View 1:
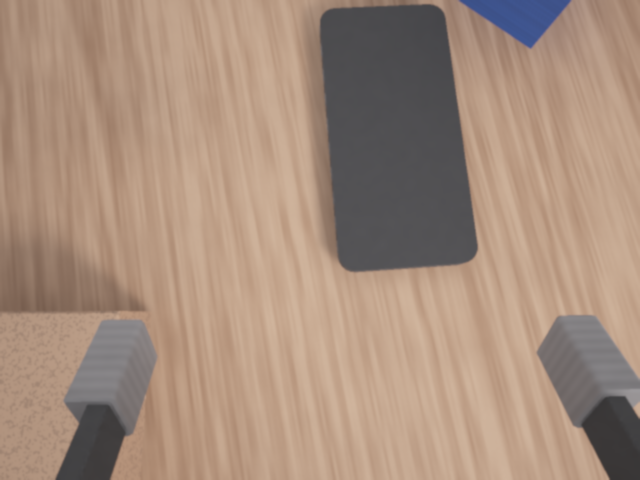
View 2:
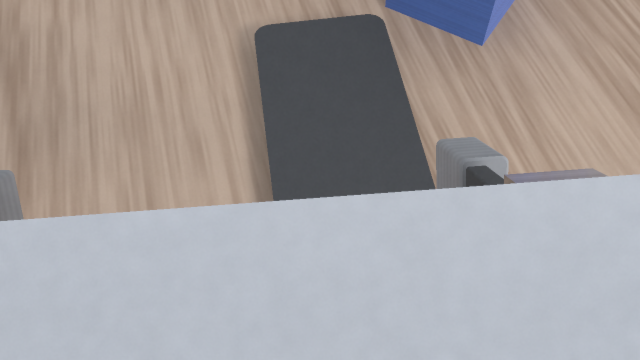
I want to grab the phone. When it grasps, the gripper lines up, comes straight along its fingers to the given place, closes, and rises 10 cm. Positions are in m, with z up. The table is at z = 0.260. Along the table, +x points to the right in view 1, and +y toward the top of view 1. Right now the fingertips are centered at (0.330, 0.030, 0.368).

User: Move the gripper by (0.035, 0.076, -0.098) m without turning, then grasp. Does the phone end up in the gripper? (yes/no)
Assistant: yes

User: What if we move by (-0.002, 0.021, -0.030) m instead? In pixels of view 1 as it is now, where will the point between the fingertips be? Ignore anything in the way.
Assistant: (333, 262)

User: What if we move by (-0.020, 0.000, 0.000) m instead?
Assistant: (263, 336)

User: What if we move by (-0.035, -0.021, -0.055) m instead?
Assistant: (235, 389)

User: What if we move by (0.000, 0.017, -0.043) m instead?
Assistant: (337, 277)
